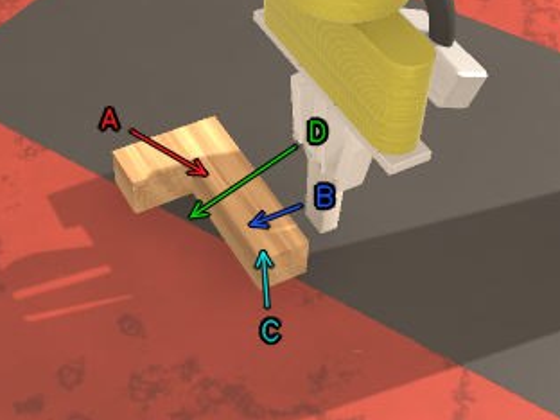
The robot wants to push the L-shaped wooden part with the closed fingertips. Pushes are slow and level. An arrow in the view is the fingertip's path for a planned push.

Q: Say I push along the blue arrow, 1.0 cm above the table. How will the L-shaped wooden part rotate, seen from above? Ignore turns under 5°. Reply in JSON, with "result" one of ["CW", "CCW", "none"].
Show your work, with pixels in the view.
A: The push goes from (300, 205) to (251, 224).
In the view, it goes mostly left.
The center of mass is at (214, 192).
The push's line passes below the center of mass.
Pushing left, below the center of mass, turns it clockwise.
Answer: {"result": "CW"}
